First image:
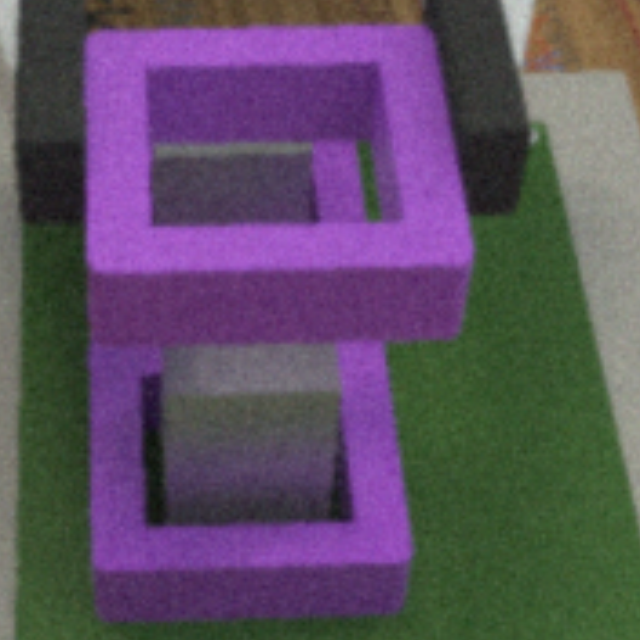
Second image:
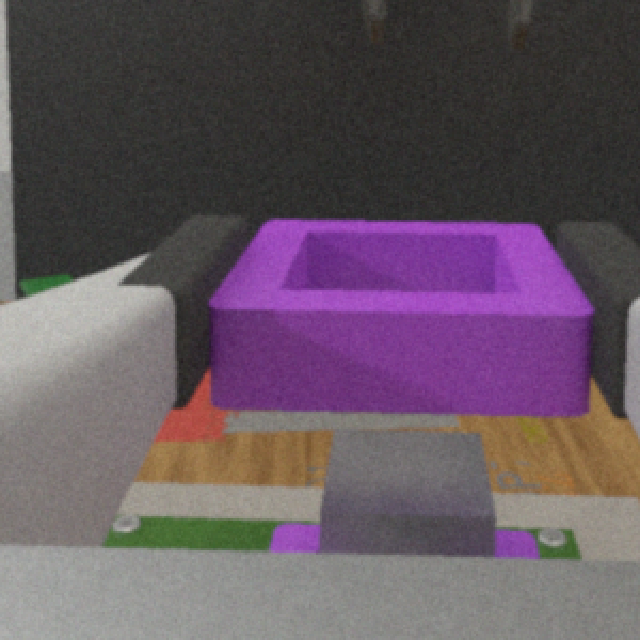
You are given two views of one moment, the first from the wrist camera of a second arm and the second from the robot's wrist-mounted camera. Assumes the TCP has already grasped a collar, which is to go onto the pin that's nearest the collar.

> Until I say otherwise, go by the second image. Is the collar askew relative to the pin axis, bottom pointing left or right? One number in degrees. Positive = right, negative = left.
0
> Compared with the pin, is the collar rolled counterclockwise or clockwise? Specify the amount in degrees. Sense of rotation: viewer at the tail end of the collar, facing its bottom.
0 degrees
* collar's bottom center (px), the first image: x=265, y=219
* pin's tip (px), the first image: x=249, y=330
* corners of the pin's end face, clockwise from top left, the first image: x=160, y=273, x=327, y=268, x=341, y=390, x=166, y=395
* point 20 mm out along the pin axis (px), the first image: x=253, y=225
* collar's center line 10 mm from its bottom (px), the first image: x=268, y=161
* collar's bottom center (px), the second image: x=399, y=342
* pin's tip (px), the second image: x=407, y=469
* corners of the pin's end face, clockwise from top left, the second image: x=334, y=428, x=480, y=433, x=496, y=517, x=319, y=512
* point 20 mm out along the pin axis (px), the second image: x=410, y=347
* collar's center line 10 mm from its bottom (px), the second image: x=400, y=279
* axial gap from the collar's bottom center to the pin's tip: 20.8 mm
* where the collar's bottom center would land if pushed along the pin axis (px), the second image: x=397, y=469
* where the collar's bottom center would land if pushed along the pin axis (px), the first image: x=259, y=328
